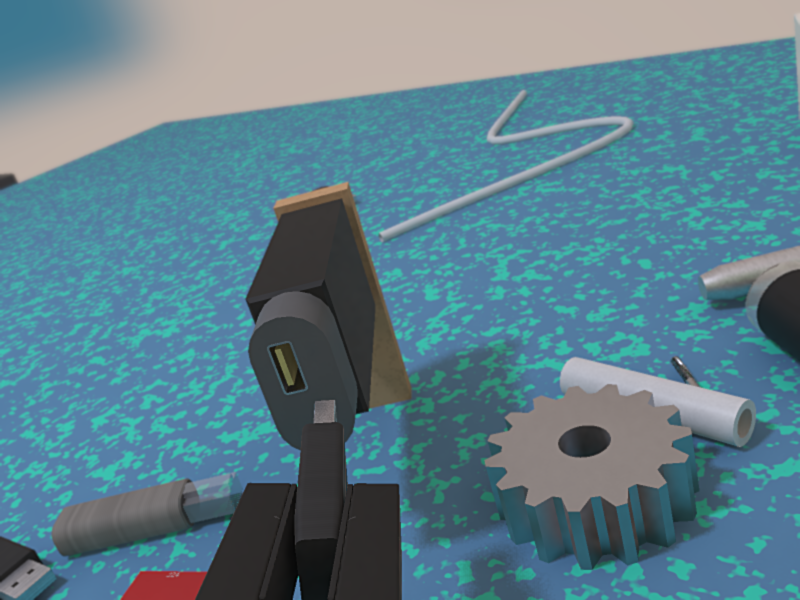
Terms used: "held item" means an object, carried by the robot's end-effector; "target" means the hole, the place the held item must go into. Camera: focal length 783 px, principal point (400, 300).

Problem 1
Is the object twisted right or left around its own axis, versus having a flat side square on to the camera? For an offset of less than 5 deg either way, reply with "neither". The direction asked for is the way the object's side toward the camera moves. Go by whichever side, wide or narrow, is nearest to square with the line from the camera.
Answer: Left

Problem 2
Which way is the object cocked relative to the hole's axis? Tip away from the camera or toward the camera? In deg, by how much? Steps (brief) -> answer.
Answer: Tip at (326, 422)
30 mm back along its center line: (323, 515)
If it were straight, that would be at (313, 511)
The difference has a component of 2.1 px away from the camera
At about 4.23 px/mm, that's 2.1 / 4.23 = 0.5 mm
Its back end leans asin(0.5 / 30) = 1° that way, so its tip points toward the camera
=> Toward, 1 deg

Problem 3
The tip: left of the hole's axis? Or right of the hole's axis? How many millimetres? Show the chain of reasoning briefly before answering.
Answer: Tip at (326, 422), hole at (287, 368)
Gap along the axis ≈ 7.7 mm
Pushed straight in, it lands at (329, 403)
Its miss has a component of 48.2 px right
Scale that way ≈ 4.39 px/mm
Offset = 48.2 / 4.39 = 11.0 mm
=> Right, 11.0 mm

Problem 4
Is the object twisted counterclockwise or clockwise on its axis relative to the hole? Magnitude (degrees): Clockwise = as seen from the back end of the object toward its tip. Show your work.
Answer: Across its tip, its midline runs from (316, 423) to (337, 421)
Matched to the hole, that would run from (317, 424) to (336, 419)
So it's rolled about 13° clockwise
=> Clockwise, 13 deg

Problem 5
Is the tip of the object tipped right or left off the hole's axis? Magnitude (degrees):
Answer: Left, 4 deg

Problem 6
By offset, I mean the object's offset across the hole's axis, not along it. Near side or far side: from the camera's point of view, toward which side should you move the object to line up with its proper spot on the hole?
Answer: Near side
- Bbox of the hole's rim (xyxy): [268, 342, 306, 393]
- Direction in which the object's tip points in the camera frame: [-0.06, -0.44, 0.89]
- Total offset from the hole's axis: 13.2 mm
